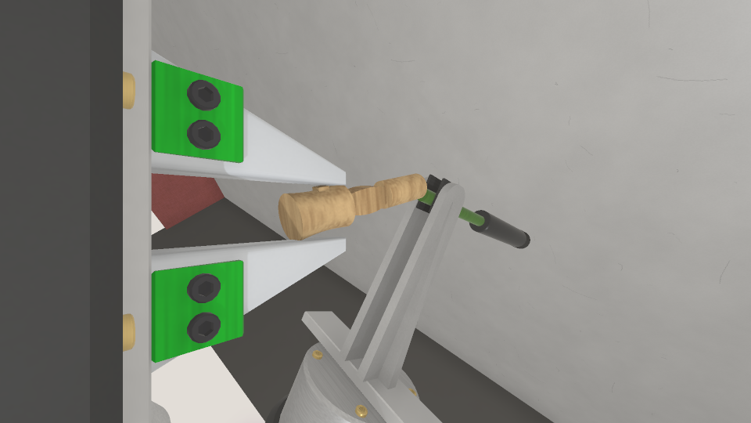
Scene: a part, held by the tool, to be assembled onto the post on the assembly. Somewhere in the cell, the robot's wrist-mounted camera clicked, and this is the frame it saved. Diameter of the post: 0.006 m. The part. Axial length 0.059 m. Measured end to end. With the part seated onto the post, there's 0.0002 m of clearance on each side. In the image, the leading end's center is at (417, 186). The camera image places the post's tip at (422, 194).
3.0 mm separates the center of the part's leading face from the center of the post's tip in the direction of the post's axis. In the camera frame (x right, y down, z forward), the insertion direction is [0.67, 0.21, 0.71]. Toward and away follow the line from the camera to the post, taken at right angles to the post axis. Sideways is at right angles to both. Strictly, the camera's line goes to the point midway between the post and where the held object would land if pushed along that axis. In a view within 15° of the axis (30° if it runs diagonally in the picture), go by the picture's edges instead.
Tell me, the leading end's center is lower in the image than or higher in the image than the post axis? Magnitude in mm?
higher, 2.3 mm

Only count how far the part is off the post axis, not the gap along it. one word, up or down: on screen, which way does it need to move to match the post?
down

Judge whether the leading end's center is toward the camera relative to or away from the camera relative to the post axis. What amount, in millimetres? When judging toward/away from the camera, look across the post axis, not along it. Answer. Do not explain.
away, 2.0 mm

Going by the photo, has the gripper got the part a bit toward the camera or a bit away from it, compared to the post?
A bit away from the camera, 2.0 mm.

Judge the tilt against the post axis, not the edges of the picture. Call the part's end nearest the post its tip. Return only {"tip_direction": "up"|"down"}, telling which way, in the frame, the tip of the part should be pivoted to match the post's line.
{"tip_direction": "down"}

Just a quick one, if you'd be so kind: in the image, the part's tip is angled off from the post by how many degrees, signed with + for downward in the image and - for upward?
-25°
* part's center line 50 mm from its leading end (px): (315, 211)
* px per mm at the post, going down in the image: 2.4
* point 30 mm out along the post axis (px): (375, 172)
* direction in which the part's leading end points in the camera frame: [0.73, -0.22, 0.65]
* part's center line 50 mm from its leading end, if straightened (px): (323, 140)
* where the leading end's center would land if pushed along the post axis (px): (421, 187)
